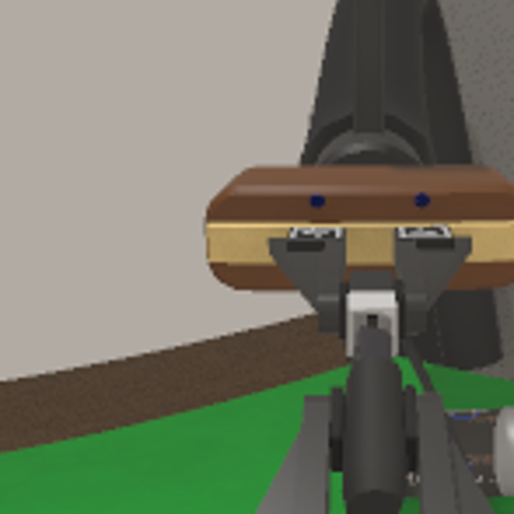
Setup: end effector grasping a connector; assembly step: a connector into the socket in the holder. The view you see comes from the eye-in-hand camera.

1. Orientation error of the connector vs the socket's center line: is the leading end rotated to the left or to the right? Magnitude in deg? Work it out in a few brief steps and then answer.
Leading end at [372, 340]
30 mm back along its center line: [373, 445]
If it were straight, that would be at [374, 398]
The difference has a component of 2.0 px to the left
At about 5.53 px/mm, that's 2.0 / 5.53 = 0.4 mm
Its tail end leans asin(0.4 / 30) = 1° that way, so its leading end points to the right
Final answer: right, 1°
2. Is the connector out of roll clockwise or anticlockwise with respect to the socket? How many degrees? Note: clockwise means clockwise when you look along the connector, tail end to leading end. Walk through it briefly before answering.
Across its leading end, its midline runs from [356, 337] to [389, 343]
Matched to the socket, that would run from [355, 340] to [389, 340]
So it's rolled about 13° clockwise
Final answer: clockwise, 13°
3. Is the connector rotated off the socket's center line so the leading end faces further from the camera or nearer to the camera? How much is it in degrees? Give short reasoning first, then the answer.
Leading end at [372, 340]
30 mm back along its center line: [373, 445]
If it were straight, that would be at [374, 398]
The difference has a component of 51.8 px further from the camera
At about 4.76 px/mm, that's 51.8 / 4.76 = 10.9 mm
Its tail end leans asin(10.9 / 30) = 21° that way, so its leading end points nearer to the camera
Final answer: nearer, 21°
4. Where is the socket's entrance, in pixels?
[372, 332]
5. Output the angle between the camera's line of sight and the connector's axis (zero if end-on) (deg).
42°
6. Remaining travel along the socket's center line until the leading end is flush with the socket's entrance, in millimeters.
5.3 mm
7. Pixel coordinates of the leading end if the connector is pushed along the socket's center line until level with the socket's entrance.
[372, 332]
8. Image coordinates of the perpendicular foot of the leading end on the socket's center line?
[372, 340]
